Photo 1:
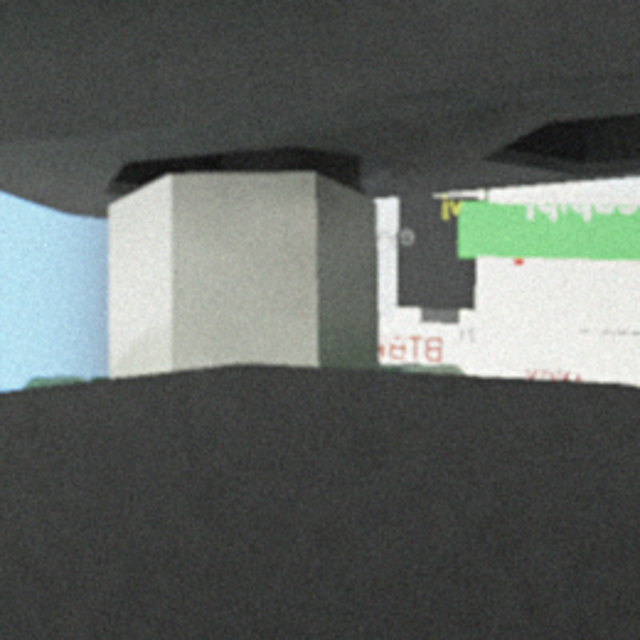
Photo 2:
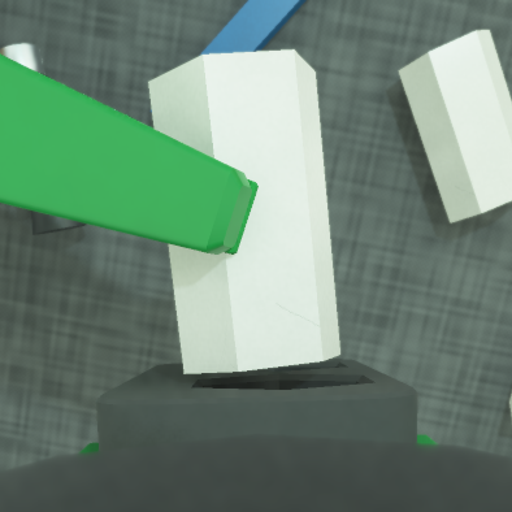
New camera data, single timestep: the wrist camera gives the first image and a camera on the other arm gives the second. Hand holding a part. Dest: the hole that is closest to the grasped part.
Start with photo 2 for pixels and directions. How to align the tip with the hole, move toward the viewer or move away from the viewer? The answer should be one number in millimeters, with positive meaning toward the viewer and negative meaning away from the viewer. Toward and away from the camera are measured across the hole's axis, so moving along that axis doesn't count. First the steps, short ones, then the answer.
Photo 2: tip at x=263, y=364, hole at x=281, y=380
Photo 1: tip at x=243, y=203, hole at x=254, y=179
Let g be the gap along the axis, d the offset away from photo 2's camera, and s the offset to the right in photo 2
s ≈ -2.7 mm
In photo 2 it looks 2.7 mm out along the axis: 1.0 g + 0.08 d = 2.7
In photo 1 it looks -1.1 mm across the axis (right is positive): 0.96 d + 0.27 s = -1.1
Solving: g = 2.7 mm, d = -0.4 mm
Answer: -0.4
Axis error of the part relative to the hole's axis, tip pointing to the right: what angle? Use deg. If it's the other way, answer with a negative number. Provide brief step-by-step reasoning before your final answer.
Tip at x=263, y=364
30 mm back along its center line: x=242, y=162
If it were straight, that would be at x=259, y=161
The difference has a component of 16.8 px to the left
At about 6.72 px/mm, that's 16.8 / 6.72 = 2.5 mm
Its back end leans asin(2.5 / 30) = 5° that way, so its tip points to the right
Answer: 5
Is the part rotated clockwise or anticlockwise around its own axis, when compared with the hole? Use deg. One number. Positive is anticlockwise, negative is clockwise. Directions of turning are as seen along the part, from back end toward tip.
-17
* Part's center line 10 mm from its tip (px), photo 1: x=244, y=309
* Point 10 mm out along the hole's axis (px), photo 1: x=257, y=284
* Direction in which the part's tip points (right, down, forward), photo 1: [-0.01, -0.99, 0.11]
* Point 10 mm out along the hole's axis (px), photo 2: x=280, y=315
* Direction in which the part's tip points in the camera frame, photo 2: [0.11, 0.98, 0.17]
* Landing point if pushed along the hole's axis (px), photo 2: x=264, y=381
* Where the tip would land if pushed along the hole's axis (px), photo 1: x=242, y=175
